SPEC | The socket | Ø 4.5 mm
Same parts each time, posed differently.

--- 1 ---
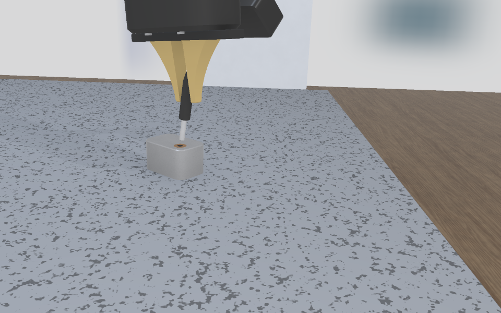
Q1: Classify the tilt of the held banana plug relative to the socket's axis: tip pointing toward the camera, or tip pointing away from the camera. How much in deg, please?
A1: away, 7.2°

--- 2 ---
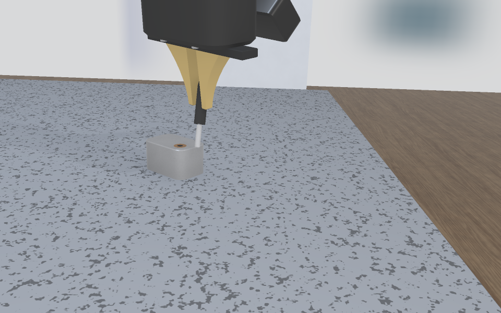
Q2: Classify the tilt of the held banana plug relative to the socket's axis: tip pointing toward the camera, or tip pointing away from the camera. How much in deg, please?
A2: toward, 17.9°

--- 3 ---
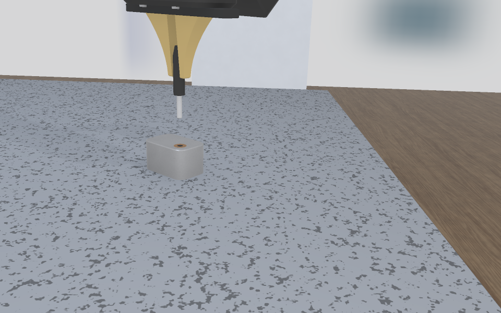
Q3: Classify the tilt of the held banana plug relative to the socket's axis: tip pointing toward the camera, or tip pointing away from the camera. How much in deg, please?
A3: toward, 0.1°
